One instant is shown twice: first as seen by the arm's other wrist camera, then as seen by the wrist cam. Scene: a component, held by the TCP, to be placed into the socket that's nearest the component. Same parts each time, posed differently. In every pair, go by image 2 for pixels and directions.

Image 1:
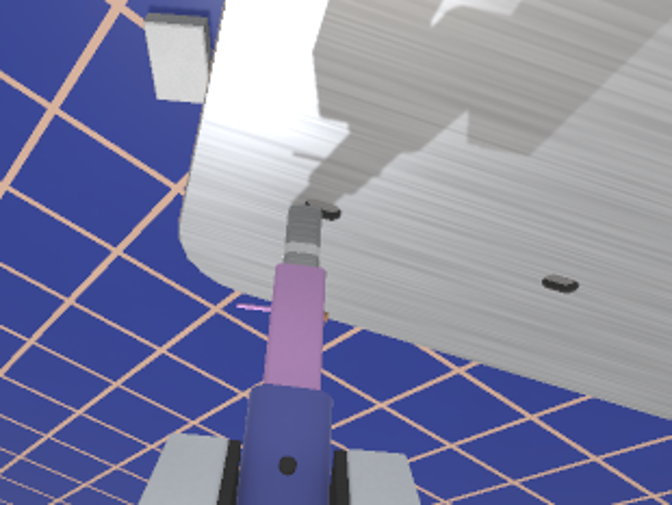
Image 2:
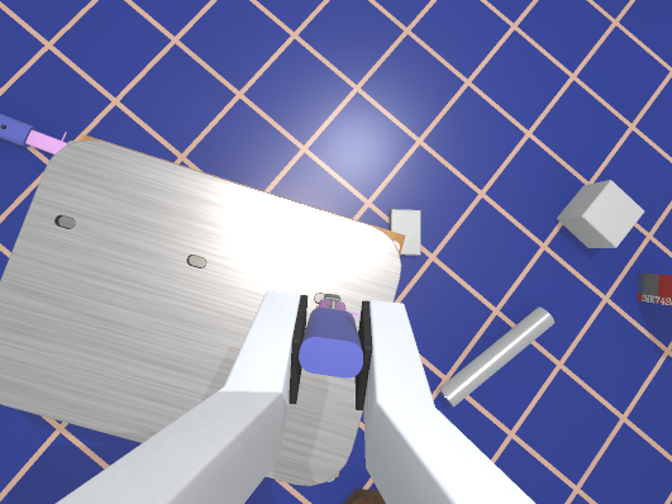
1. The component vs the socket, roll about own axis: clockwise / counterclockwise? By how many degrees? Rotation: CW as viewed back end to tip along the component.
9 degrees counterclockwise

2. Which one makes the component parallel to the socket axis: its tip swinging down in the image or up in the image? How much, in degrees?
1 degree down

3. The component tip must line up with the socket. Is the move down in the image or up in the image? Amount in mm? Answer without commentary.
0.4 mm down

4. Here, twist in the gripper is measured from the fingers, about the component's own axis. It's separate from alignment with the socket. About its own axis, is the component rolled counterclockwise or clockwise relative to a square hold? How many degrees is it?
3 degrees clockwise

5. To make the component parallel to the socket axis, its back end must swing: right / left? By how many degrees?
5 degrees right

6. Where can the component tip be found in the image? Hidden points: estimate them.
(332, 298)

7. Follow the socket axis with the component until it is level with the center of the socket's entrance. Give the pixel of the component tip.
(332, 298)

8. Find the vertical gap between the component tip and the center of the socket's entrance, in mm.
0.5

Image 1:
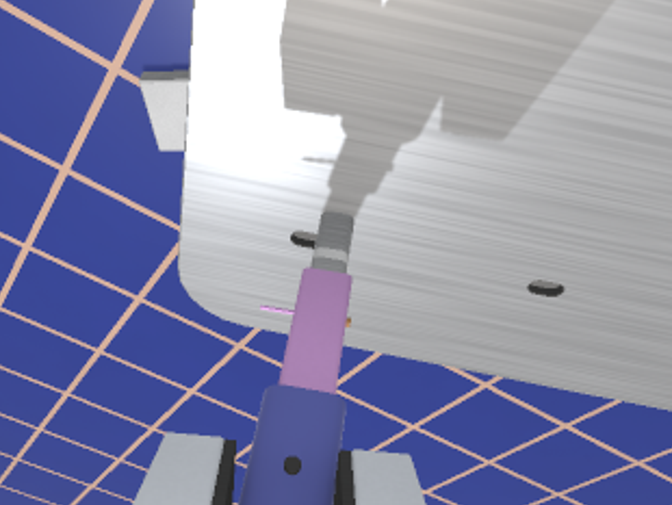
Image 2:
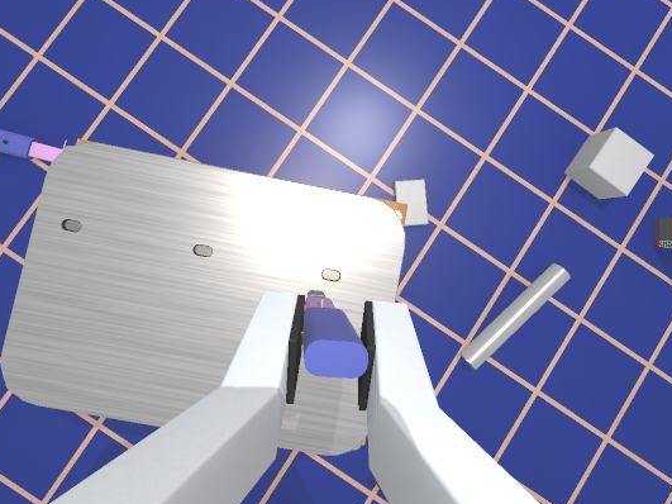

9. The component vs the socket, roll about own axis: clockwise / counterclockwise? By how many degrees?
6 degrees counterclockwise

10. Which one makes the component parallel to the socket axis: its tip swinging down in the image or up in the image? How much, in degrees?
1 degree down

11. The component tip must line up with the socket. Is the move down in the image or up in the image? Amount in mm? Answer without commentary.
7.4 mm up

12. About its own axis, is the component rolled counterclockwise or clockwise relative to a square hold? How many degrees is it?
0 degrees

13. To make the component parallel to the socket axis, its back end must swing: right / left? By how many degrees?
2 degrees left

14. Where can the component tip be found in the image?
(315, 294)

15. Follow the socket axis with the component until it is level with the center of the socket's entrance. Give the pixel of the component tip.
(315, 294)

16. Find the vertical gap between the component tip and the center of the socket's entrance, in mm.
0.9

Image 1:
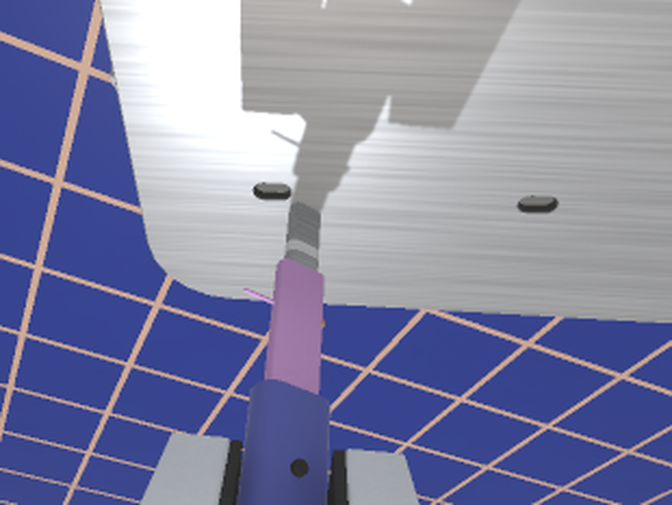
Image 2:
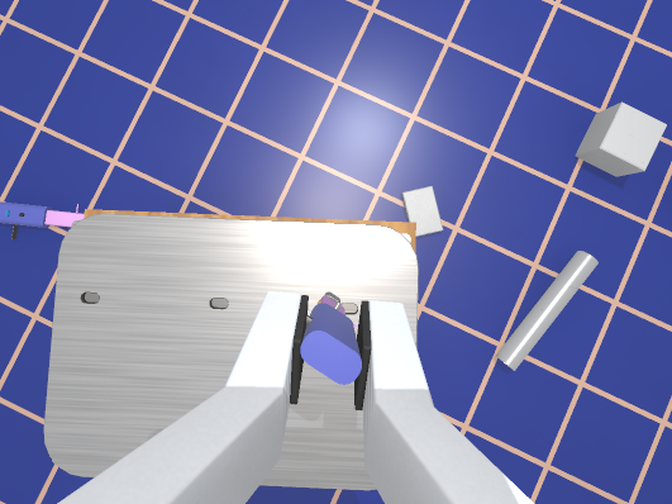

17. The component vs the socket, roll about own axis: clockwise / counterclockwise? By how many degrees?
30 degrees clockwise

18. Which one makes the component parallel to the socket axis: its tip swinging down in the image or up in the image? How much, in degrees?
0 degrees

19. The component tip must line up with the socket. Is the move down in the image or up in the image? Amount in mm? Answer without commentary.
4.1 mm down

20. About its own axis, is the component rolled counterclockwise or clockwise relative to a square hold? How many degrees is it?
27 degrees clockwise

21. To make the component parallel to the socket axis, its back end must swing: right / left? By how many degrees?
0 degrees

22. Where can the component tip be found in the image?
(332, 298)

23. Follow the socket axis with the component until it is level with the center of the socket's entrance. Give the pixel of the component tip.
(332, 298)

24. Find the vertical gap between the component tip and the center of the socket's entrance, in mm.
1.0

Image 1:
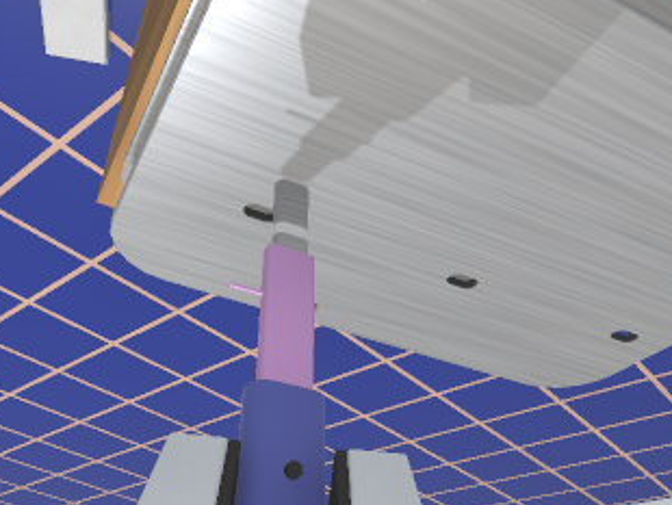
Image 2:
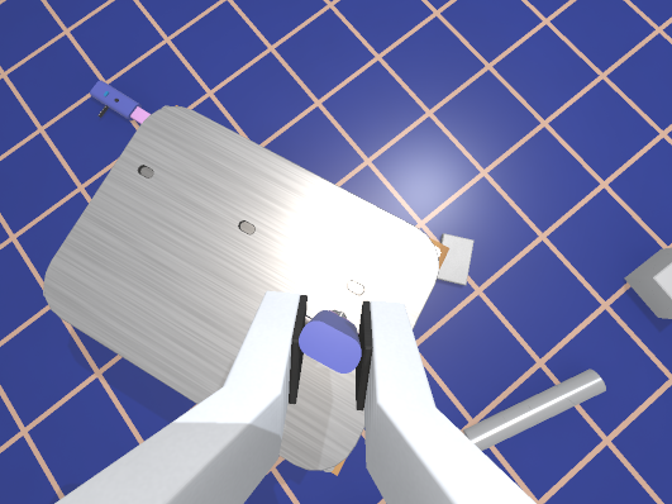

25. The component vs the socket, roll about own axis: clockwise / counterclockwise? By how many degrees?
1 degree counterclockwise

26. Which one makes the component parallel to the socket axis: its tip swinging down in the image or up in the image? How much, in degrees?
0 degrees

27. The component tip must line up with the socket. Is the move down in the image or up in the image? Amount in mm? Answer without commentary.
10.8 mm up

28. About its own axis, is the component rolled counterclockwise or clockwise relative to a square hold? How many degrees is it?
22 degrees clockwise

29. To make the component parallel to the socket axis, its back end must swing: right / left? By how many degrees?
0 degrees

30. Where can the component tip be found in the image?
(338, 316)

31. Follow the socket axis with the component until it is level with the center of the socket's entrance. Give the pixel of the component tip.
(338, 315)

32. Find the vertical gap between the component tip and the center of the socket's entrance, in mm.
2.8

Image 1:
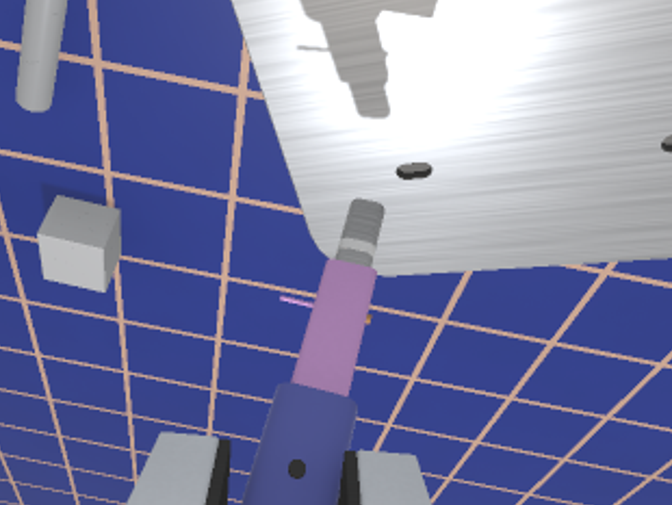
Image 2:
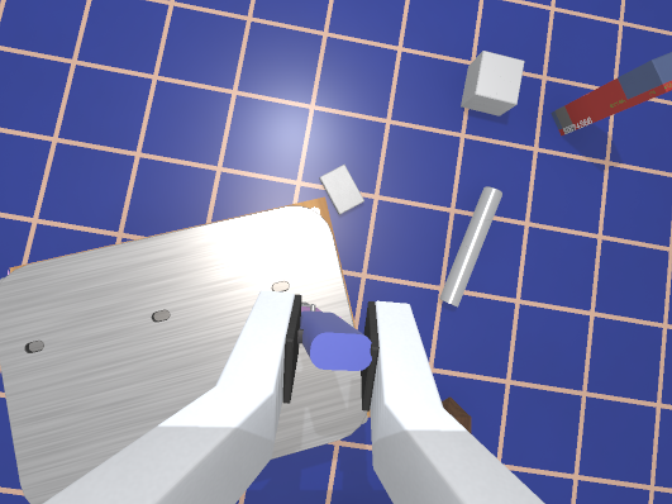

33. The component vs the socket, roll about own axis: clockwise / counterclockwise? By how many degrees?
18 degrees clockwise

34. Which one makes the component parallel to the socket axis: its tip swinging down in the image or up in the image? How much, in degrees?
2 degrees up

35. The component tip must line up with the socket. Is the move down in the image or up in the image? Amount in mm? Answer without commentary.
5.7 mm up

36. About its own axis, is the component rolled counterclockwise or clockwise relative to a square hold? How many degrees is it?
0 degrees

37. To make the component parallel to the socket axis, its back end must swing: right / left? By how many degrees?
6 degrees left

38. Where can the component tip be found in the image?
(300, 306)

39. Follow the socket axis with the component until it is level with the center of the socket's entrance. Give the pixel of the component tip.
(300, 300)

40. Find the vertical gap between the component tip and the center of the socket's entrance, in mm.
17.8
